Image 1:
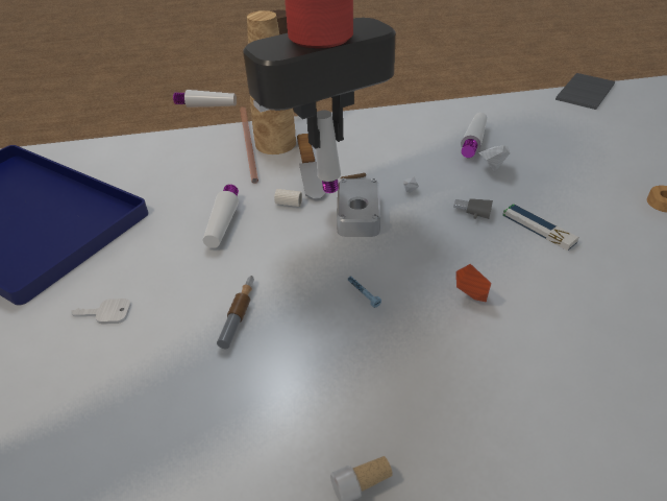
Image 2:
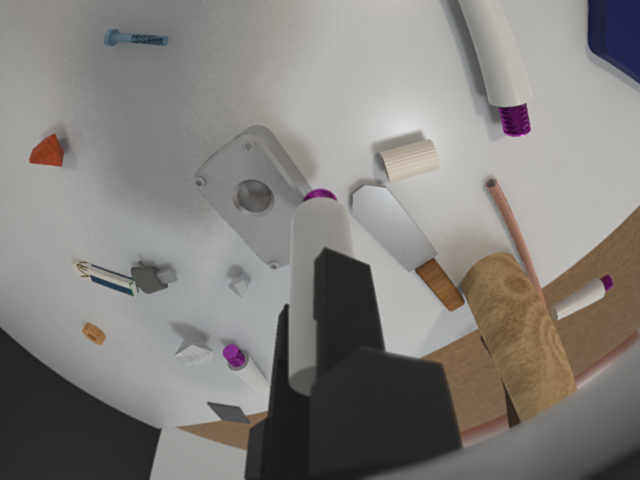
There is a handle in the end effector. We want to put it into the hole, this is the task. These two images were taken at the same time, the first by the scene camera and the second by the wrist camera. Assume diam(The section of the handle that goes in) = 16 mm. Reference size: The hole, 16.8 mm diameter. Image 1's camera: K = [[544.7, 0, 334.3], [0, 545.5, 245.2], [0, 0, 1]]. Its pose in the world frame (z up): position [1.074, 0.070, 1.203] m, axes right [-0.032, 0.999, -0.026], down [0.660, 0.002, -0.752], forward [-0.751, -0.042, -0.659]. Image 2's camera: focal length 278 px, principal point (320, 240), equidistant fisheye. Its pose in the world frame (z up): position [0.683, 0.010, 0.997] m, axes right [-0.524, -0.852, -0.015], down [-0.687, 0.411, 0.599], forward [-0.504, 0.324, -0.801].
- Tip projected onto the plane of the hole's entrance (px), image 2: (320, 198)
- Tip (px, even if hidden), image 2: (320, 204)
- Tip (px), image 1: (330, 188)
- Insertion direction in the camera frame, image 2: [0.02, -0.60, 0.80]
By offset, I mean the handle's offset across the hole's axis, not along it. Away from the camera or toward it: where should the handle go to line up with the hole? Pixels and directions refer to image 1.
Toward it
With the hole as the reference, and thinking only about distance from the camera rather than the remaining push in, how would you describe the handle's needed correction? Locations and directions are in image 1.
Closer to the camera
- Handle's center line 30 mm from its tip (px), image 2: (321, 242)
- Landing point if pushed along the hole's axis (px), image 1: (330, 193)
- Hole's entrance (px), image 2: (253, 199)
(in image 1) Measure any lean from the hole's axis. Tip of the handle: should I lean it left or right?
Left.
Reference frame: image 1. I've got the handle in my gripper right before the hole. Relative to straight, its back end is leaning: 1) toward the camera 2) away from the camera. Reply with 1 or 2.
1
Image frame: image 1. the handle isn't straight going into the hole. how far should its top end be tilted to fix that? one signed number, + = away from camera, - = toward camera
+1.5°
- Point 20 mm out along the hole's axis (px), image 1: (358, 186)
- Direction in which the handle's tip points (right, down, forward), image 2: [-0.01, -0.56, 0.83]
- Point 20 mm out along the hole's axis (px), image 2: (242, 222)
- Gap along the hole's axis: 5 mm
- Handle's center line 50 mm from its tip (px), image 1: (326, 145)
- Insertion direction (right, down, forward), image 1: [0.03, 0.75, 0.66]
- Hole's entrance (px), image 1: (358, 203)
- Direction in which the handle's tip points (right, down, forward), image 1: [0.08, 0.73, 0.68]
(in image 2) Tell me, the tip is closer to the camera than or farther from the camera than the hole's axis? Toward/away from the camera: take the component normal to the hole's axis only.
Closer
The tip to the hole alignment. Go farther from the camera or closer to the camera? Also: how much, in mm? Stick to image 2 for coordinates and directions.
Farther, 9 mm
